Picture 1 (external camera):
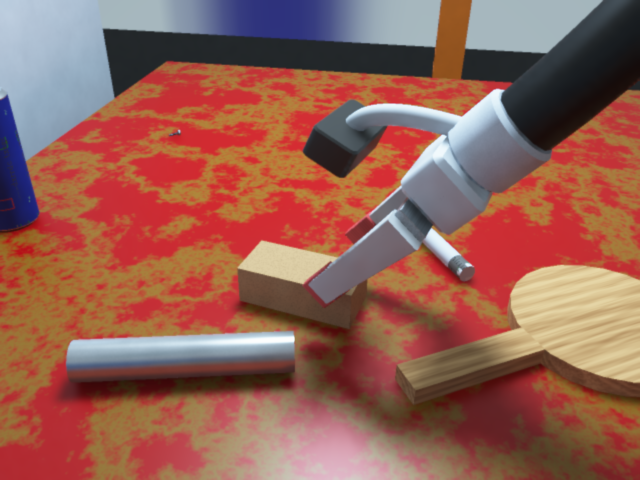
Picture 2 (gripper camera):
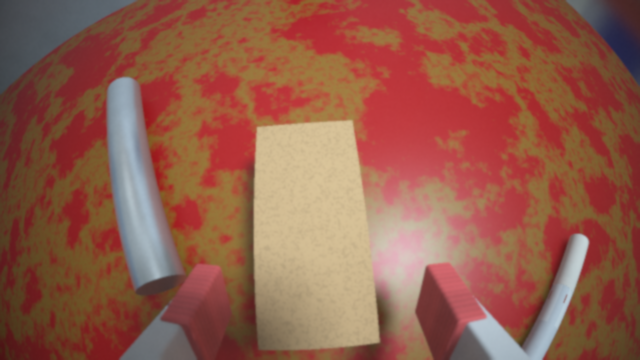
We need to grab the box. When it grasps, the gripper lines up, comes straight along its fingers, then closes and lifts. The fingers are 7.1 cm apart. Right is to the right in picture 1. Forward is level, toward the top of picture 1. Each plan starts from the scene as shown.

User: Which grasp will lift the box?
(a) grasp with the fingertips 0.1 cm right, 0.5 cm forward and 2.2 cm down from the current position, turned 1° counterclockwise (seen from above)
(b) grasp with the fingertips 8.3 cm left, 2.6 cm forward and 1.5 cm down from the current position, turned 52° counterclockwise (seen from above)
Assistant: (a)

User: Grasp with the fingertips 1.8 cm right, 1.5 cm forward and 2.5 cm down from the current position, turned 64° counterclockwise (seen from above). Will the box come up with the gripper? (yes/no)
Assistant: no

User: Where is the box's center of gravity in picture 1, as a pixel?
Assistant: (303, 282)

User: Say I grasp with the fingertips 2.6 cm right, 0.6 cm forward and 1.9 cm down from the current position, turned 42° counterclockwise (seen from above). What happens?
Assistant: It slips out as the fingers close.

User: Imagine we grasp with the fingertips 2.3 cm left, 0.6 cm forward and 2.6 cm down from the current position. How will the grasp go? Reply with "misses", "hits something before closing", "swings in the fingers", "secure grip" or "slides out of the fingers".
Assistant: secure grip

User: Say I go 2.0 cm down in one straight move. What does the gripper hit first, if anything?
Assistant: Nothing
